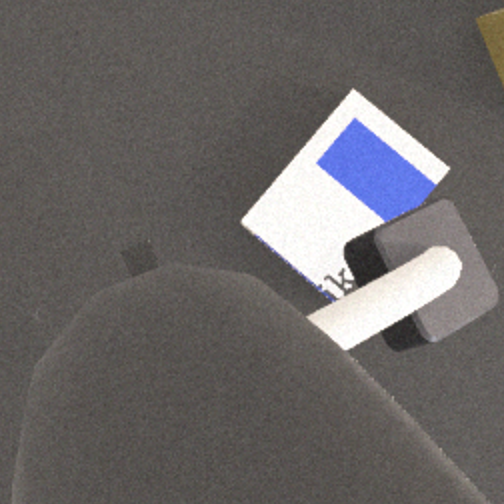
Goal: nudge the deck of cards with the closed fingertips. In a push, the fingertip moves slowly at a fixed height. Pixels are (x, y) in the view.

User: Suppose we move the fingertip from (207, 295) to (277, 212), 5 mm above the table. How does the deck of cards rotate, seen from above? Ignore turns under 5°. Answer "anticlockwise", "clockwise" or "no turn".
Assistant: clockwise
